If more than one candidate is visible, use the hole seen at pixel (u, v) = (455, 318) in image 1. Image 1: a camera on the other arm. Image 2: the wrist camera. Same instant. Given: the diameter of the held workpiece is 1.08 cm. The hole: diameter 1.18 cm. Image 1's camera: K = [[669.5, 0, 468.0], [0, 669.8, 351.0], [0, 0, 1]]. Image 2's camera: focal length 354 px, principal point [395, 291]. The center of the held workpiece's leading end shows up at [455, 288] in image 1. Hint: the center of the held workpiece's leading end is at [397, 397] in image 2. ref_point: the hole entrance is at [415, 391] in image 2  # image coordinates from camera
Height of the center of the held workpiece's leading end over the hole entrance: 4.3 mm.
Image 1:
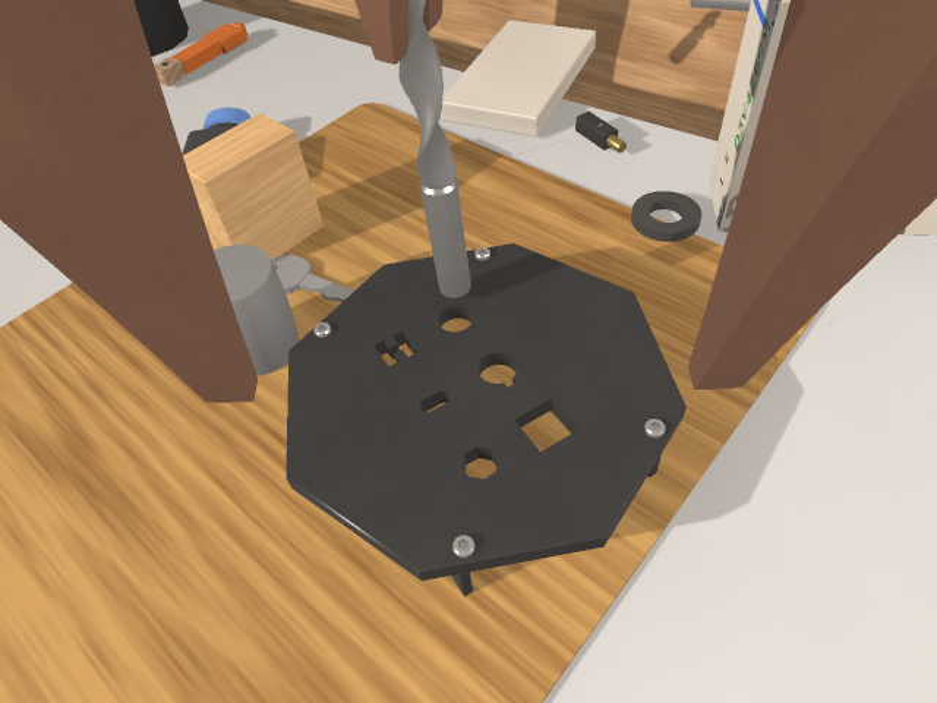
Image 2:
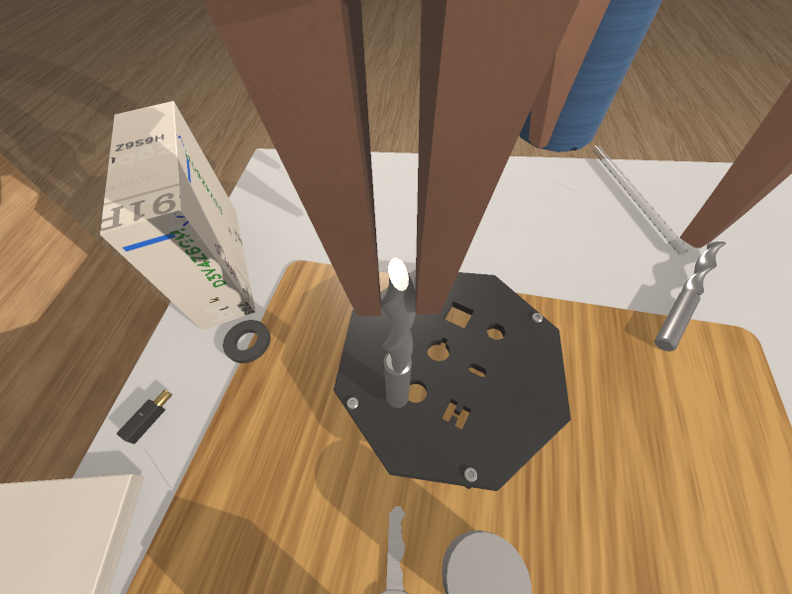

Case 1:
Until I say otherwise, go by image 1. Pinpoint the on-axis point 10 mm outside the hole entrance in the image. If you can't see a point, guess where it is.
[452, 297]

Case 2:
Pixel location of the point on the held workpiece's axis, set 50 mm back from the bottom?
[435, 166]

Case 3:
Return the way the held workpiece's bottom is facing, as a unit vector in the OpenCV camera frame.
[0.10, 0.61, 0.79]

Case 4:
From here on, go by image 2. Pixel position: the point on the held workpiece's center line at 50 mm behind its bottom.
[397, 355]

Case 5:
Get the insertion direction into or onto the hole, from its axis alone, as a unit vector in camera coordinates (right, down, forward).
[0.05, 0.56, 0.83]

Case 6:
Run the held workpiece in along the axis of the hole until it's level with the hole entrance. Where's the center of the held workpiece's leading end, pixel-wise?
[397, 400]

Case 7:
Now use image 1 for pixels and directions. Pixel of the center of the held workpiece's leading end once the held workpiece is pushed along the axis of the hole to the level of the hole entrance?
[456, 297]

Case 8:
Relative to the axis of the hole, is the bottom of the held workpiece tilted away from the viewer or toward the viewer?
Away

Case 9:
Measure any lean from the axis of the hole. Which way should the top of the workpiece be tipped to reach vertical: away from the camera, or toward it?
away

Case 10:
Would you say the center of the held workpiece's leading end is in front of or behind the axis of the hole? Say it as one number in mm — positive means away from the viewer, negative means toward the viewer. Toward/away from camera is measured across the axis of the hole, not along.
10

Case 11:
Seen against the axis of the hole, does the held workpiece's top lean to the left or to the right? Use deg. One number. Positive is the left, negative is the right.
1

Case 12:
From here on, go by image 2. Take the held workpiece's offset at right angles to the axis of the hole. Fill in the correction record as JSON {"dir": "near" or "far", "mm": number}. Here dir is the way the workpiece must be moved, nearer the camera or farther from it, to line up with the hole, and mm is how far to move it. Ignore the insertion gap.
{"dir": "far", "mm": 4}

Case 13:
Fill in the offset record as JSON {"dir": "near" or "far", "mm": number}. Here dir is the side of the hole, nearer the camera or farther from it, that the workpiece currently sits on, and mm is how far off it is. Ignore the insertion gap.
{"dir": "near", "mm": 4}
